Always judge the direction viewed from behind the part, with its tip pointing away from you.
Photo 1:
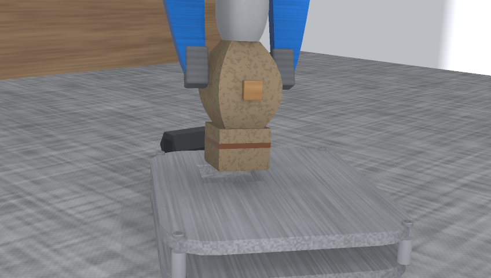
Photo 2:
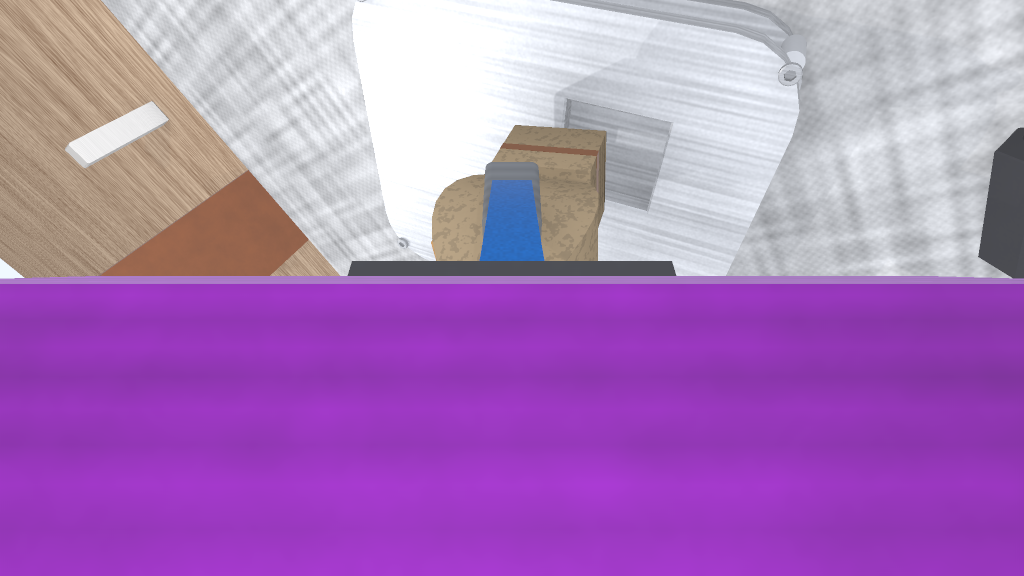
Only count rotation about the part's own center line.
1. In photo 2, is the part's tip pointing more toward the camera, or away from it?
away
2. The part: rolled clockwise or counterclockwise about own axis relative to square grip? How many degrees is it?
counterclockwise, 7 degrees
